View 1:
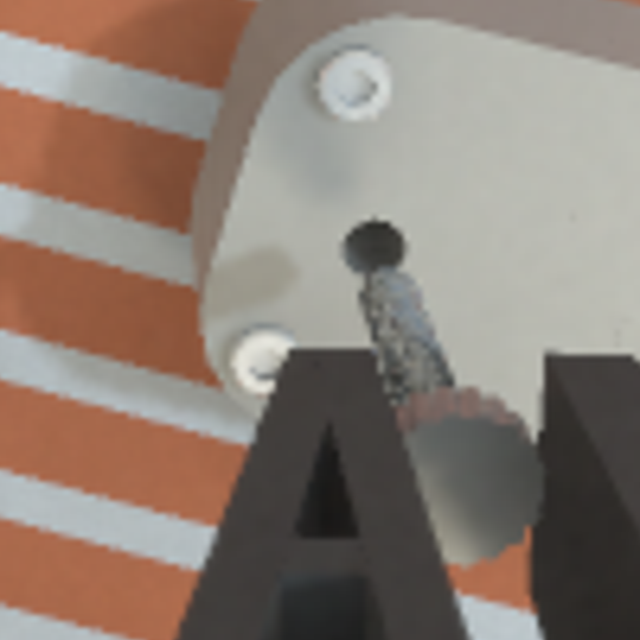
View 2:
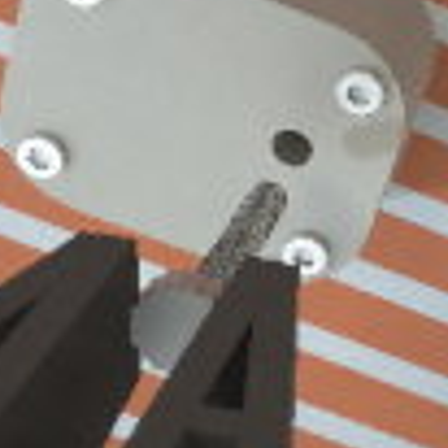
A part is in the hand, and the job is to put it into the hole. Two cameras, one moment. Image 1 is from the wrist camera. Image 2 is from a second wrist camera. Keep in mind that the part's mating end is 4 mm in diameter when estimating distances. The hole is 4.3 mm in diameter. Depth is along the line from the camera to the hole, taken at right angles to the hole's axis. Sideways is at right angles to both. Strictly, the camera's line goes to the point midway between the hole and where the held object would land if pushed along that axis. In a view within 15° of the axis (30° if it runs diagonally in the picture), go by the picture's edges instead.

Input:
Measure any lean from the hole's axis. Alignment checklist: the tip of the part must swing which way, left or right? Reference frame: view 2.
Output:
left
